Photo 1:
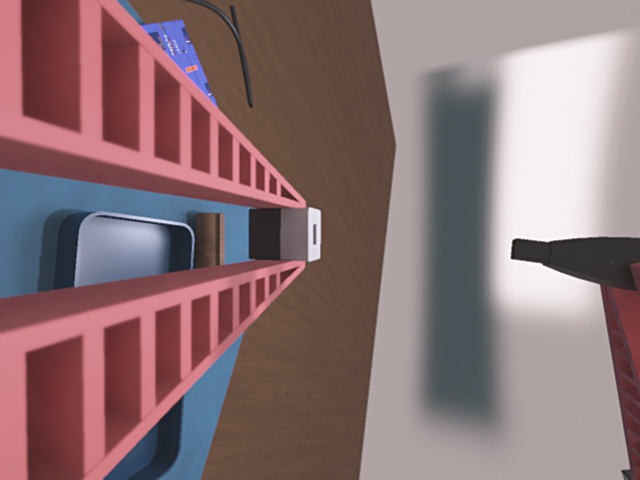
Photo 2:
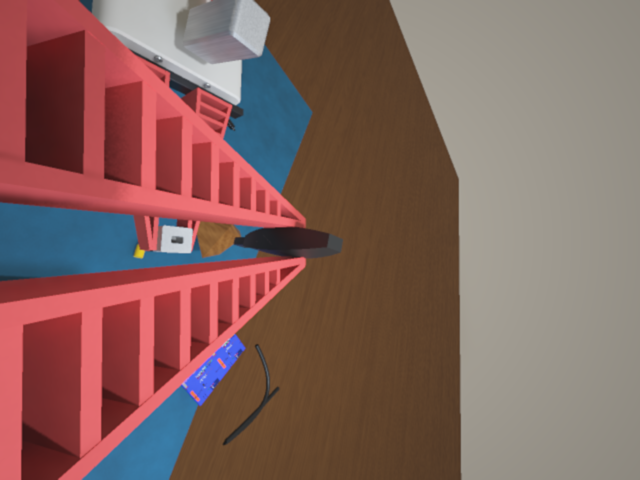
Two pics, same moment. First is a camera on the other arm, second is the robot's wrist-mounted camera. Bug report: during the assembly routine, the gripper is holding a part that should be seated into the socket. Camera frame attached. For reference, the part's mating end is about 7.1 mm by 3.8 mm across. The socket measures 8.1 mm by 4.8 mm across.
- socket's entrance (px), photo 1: (314, 234)
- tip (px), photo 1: (513, 248)
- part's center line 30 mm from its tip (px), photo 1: (622, 263)
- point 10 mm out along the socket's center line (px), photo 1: (340, 234)
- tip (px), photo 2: (239, 242)
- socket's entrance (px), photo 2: (177, 239)
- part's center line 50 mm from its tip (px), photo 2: (310, 243)
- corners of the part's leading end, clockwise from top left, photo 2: (234, 236), (246, 240), (245, 248), (232, 244)
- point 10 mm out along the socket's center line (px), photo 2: (185, 239)
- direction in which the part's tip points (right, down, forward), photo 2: [-0.72, 0.00, 0.70]
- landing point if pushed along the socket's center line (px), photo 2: (170, 241)
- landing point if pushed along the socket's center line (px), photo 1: (315, 245)
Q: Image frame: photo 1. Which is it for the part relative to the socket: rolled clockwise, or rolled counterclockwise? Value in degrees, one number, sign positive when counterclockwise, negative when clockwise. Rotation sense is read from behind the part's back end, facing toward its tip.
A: -11
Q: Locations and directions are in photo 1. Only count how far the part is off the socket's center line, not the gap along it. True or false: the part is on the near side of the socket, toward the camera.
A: False
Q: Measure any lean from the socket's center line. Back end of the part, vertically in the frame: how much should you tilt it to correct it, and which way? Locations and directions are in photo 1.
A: 7°, up
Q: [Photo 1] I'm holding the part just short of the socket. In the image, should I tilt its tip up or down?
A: Down
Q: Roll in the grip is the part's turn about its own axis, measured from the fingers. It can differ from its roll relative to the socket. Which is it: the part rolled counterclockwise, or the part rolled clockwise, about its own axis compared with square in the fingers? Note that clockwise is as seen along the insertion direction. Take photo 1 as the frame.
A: clockwise
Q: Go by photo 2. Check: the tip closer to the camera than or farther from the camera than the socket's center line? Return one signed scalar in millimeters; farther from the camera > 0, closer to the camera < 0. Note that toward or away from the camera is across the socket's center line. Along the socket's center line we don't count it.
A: -4
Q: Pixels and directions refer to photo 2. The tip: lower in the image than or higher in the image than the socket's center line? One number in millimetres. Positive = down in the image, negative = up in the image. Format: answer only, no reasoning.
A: 1
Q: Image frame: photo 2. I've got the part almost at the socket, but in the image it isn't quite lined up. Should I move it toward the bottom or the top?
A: top
